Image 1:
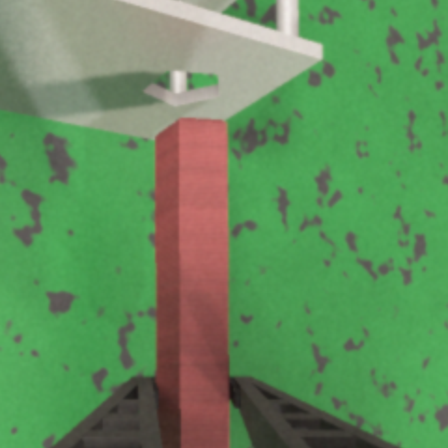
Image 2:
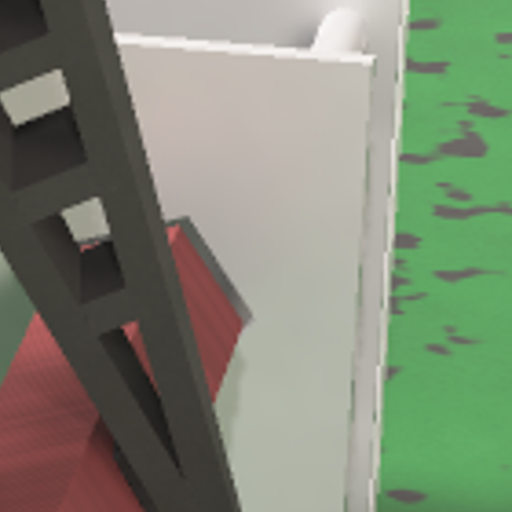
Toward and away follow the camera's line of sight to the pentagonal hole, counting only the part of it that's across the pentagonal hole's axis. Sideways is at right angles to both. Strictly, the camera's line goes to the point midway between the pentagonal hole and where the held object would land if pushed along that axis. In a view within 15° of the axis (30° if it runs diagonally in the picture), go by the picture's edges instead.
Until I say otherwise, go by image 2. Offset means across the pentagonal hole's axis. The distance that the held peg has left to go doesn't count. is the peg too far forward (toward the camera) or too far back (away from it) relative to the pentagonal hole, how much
too far forward, 3.5 mm

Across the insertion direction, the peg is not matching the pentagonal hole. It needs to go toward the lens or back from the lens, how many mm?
Back from the lens, 3.5 mm.

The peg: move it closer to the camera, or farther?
Farther
